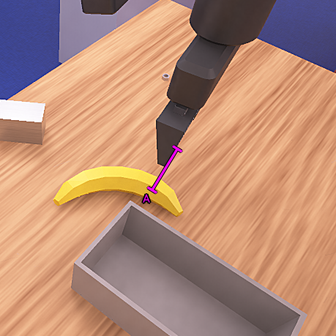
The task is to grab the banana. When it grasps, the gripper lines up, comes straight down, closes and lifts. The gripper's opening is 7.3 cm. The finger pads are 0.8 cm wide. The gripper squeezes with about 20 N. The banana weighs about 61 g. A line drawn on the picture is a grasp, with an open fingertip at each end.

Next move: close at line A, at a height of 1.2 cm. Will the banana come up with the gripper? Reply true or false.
false
